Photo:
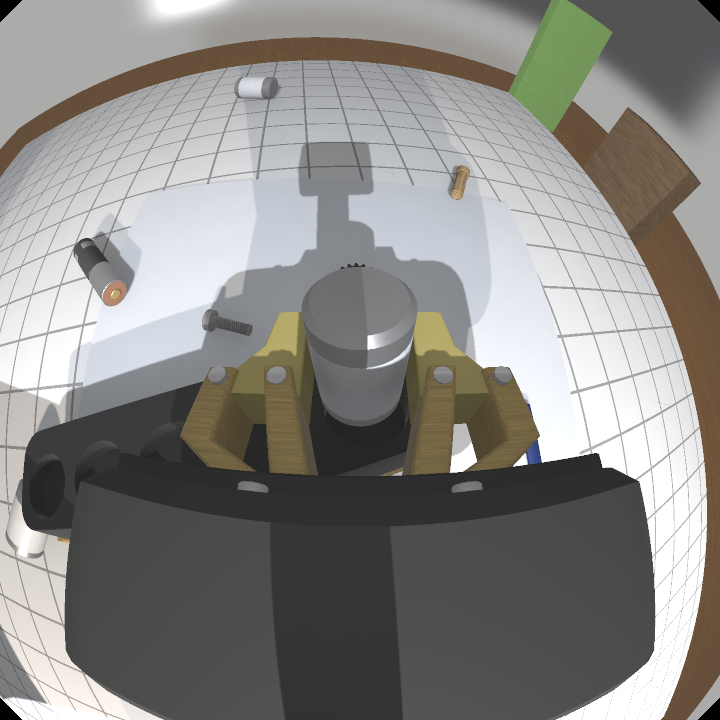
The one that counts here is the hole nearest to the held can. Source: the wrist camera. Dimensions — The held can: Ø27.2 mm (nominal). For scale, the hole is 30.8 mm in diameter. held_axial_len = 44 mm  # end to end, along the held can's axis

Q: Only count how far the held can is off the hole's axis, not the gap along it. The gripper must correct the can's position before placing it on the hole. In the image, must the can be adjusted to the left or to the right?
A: To the right

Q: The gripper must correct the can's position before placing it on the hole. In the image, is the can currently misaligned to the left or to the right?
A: To the left

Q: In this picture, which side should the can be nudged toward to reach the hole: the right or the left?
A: It should be nudged toward the right.

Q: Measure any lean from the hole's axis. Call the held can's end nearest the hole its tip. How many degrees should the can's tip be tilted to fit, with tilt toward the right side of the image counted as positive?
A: -2°

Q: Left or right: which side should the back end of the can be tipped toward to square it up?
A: Right

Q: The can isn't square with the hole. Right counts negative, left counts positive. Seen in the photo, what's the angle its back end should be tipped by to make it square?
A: -2°

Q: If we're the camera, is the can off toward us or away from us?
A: away from us

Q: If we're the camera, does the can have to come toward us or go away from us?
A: toward us

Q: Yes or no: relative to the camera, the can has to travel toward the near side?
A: Yes
